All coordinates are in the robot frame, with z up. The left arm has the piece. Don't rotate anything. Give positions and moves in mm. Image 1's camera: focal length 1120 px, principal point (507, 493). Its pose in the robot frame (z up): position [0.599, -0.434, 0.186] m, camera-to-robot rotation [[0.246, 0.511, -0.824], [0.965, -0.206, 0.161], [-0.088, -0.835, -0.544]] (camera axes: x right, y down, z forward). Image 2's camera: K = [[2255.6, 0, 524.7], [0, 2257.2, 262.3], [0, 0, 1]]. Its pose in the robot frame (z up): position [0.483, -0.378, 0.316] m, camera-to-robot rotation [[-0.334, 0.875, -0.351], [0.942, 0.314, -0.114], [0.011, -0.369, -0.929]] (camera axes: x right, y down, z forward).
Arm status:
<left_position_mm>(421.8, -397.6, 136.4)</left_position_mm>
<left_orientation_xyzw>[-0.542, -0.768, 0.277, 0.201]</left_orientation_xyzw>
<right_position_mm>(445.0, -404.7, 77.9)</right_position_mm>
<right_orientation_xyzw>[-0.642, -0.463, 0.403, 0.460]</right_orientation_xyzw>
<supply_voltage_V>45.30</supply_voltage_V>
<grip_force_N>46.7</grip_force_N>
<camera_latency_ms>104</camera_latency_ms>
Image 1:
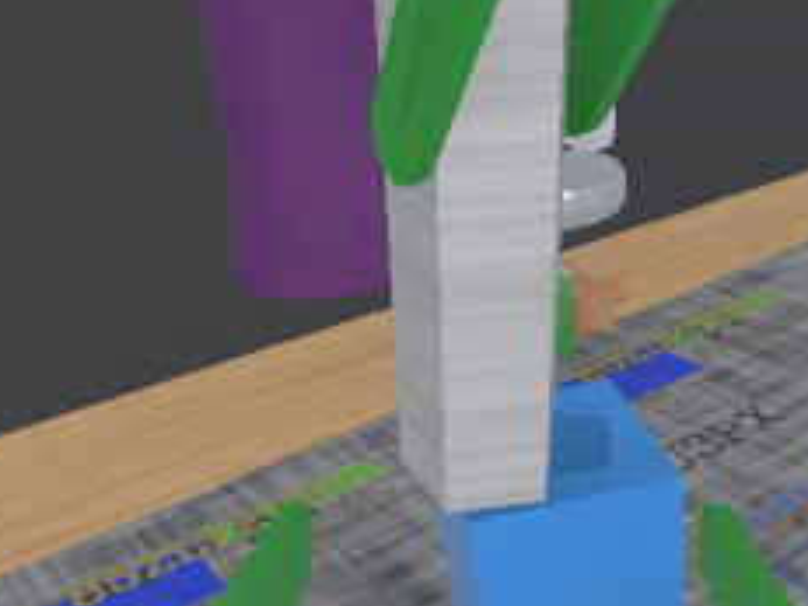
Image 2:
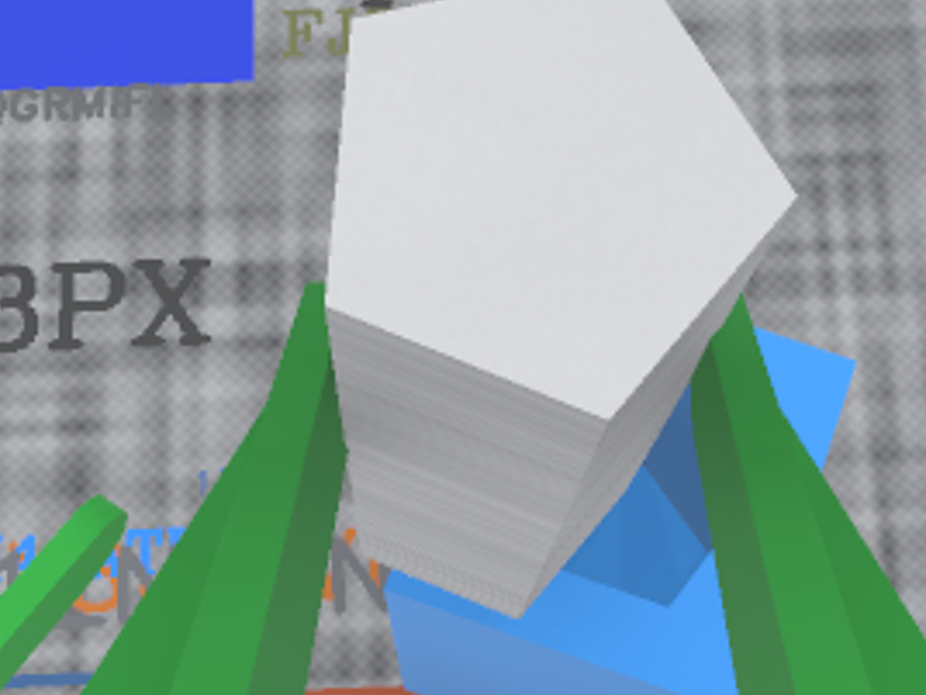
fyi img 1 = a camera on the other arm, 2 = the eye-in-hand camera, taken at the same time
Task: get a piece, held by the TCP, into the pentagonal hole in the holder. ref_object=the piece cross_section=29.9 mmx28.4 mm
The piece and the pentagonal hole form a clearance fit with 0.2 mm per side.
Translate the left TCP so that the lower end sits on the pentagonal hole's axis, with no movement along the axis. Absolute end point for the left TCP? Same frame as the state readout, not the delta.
(415.0, -383.3, 136.4)
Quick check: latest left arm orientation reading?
[-0.542, -0.768, 0.277, 0.201]
